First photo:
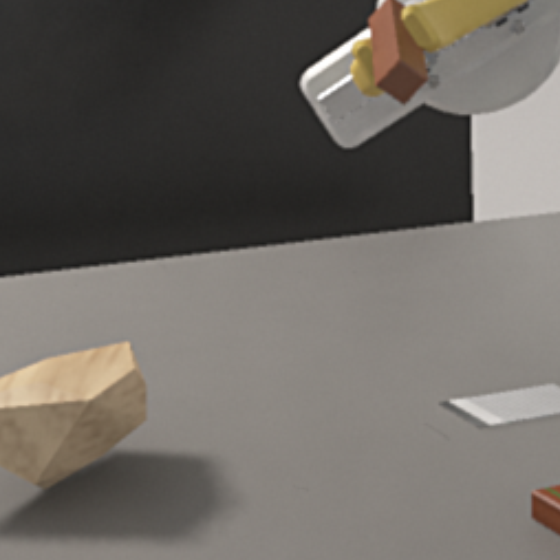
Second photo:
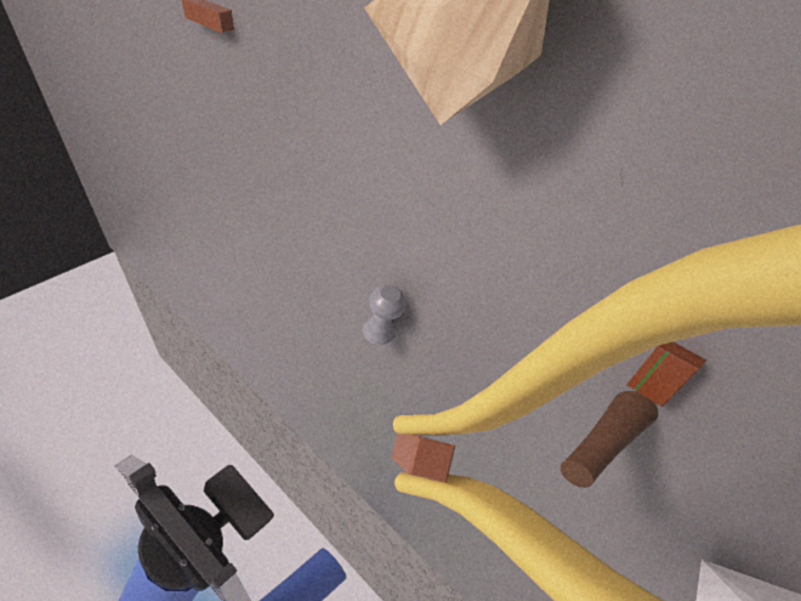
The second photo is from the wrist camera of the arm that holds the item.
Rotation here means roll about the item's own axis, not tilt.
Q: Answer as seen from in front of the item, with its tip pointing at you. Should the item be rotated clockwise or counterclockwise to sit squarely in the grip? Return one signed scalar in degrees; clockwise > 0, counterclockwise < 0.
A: 15
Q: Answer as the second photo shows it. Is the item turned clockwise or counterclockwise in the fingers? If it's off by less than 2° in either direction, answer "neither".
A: clockwise
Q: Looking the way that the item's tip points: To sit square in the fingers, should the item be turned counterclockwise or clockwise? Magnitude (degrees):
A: counterclockwise, 15°
